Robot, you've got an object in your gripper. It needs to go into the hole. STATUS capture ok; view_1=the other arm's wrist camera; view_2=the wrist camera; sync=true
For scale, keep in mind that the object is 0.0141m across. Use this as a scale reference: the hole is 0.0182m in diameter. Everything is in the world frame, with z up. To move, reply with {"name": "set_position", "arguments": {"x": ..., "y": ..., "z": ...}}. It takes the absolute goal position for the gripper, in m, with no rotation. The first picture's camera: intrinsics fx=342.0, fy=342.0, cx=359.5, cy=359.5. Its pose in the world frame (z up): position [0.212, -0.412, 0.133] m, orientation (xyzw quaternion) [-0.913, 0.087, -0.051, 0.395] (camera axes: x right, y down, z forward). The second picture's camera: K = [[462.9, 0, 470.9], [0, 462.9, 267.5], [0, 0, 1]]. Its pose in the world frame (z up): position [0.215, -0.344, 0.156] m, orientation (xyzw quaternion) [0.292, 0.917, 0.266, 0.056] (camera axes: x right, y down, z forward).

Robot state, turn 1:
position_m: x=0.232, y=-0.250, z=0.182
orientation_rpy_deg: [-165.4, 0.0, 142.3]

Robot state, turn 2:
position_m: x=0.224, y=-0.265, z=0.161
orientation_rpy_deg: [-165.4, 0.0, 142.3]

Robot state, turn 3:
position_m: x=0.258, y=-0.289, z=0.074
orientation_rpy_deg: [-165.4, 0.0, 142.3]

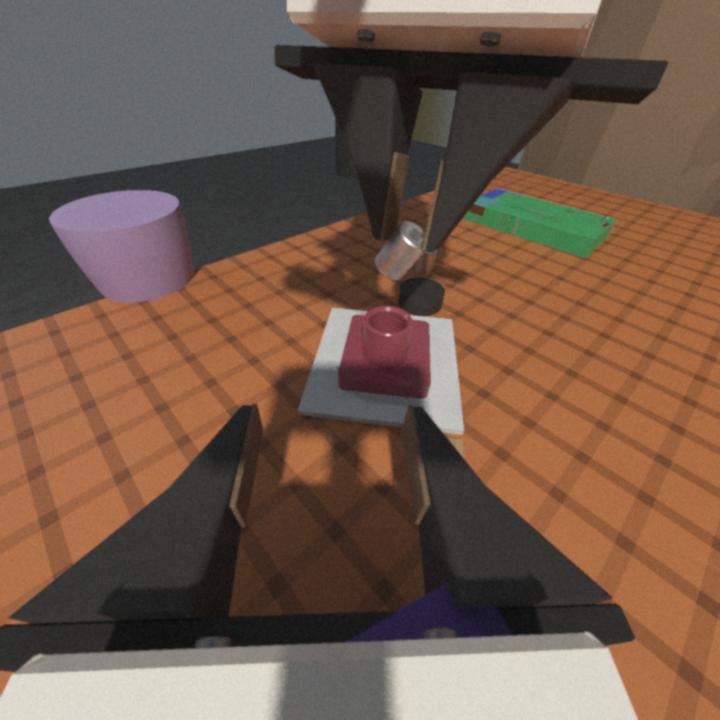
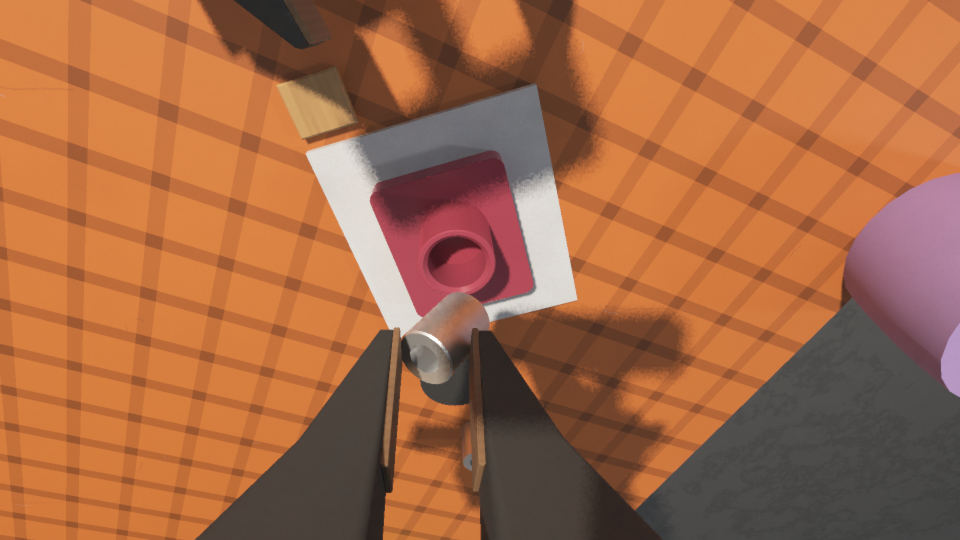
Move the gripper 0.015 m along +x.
{"name": "set_position", "arguments": {"x": 0.273, "y": -0.289, "z": 0.074}}
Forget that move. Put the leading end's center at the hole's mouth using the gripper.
{"name": "set_position", "arguments": {"x": 0.260, "y": -0.288, "z": 0.045}}
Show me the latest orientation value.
[-165.4, 0.0, 142.3]
